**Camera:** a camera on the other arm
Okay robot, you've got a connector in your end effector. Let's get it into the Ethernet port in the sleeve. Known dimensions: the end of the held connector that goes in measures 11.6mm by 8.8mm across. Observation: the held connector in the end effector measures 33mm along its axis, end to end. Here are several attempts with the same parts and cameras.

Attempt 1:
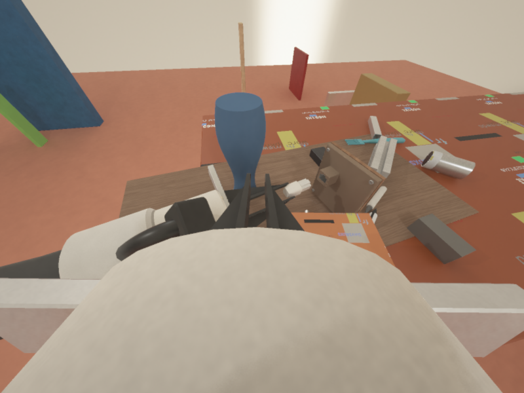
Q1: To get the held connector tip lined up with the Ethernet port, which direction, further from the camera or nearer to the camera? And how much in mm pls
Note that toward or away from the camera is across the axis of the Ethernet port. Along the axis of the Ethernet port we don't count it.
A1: further, 6.4 mm
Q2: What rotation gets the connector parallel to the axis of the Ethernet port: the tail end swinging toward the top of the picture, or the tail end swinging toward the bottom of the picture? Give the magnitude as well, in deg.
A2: up, 1°
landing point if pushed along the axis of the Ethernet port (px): (325, 176)

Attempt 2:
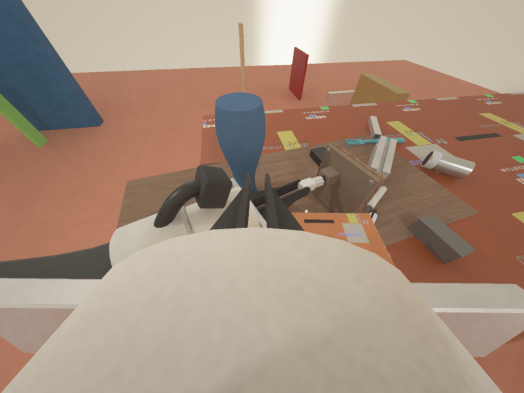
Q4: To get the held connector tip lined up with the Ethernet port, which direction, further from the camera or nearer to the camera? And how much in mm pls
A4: nearer, 0.7 mm
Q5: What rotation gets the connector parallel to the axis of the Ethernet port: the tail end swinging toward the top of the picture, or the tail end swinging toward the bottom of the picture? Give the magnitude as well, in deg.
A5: down, 3°
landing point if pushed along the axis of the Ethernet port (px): (322, 179)

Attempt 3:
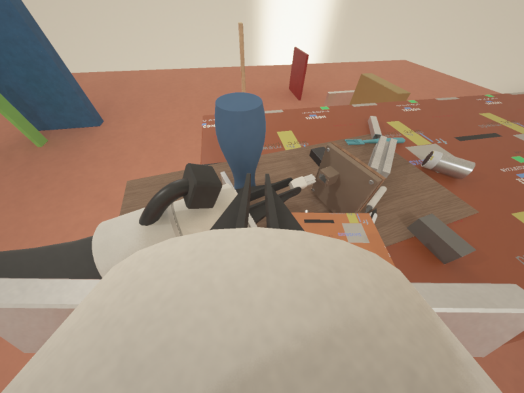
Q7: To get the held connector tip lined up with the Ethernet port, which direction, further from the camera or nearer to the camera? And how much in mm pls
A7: nearer, 2.0 mm
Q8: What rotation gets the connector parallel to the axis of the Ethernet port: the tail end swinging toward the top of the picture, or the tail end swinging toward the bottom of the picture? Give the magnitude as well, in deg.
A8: down, 2°
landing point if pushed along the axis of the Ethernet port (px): (320, 175)

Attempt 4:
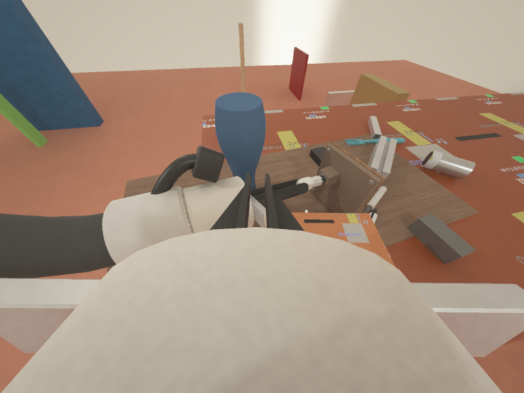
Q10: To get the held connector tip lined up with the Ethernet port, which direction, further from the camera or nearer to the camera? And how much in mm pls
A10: nearer, 3.2 mm
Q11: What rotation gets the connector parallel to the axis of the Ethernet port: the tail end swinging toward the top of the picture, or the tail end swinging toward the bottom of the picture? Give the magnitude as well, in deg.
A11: down, 5°
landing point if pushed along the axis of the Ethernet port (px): (321, 179)
